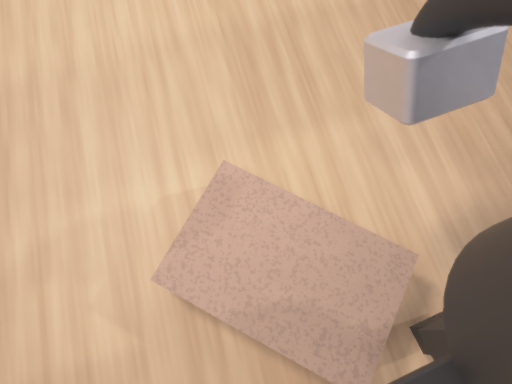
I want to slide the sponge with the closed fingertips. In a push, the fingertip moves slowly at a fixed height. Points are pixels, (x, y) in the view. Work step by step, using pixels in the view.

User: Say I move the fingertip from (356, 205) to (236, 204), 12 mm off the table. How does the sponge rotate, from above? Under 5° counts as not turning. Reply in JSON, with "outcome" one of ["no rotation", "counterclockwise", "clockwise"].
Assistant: Center of mass: (283, 271)
Looking along the push, its line passes 36 mm right of the center of mass.
Pushing on the right turns it counterclockwise.
Answer: {"outcome": "counterclockwise"}
